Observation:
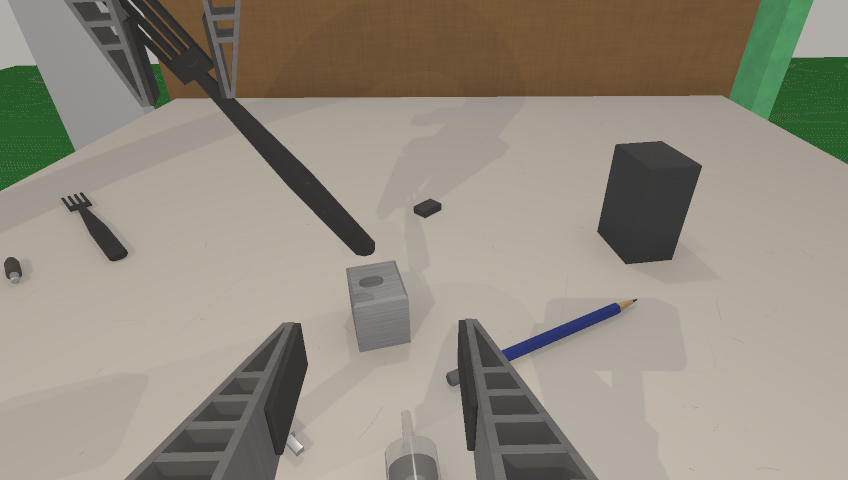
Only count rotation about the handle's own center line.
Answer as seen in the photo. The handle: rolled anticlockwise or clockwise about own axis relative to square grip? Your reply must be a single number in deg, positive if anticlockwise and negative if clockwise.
-30
